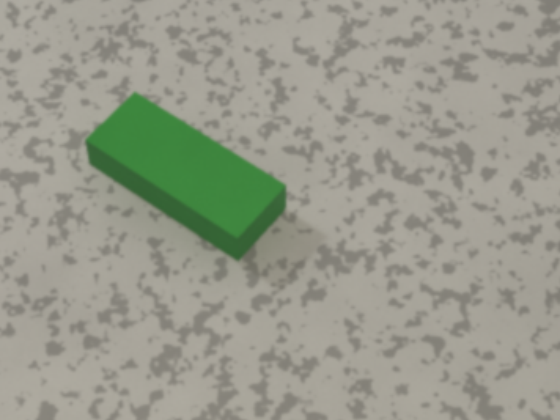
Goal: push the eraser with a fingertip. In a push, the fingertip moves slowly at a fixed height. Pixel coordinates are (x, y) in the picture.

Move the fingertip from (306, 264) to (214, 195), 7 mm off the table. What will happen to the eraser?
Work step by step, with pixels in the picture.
In the picture, it goes mostly left.
The center of mass is at (185, 174).
The push's line passes through the center of mass.
Pushing left, through the center of mass, slides it with almost no turn.
Answer: It slides along with almost no turn.
